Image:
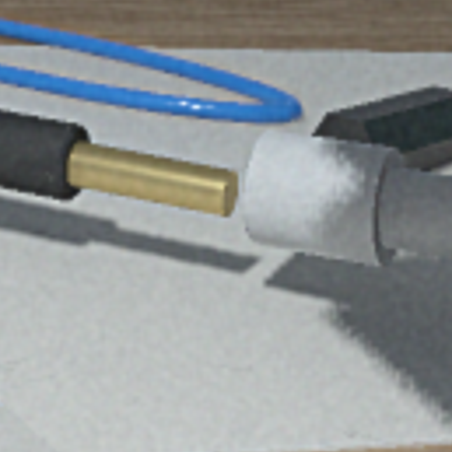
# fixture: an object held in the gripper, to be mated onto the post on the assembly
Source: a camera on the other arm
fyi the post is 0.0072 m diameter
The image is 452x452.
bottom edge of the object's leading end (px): [255, 244]
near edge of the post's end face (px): [223, 192]
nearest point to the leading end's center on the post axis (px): [256, 198]
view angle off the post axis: 72 degrees
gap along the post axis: 4 mm
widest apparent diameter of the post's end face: 48 px
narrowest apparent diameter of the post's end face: 14 px
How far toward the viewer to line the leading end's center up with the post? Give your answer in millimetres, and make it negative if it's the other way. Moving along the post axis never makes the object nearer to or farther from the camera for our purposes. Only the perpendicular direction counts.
2
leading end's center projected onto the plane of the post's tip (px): [236, 181]
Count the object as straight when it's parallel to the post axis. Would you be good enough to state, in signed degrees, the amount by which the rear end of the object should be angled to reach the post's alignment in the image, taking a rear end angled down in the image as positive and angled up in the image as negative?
+2°
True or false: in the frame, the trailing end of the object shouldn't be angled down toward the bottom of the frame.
False
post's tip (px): [231, 193]
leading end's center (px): [262, 186]
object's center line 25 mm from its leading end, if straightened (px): [420, 217]
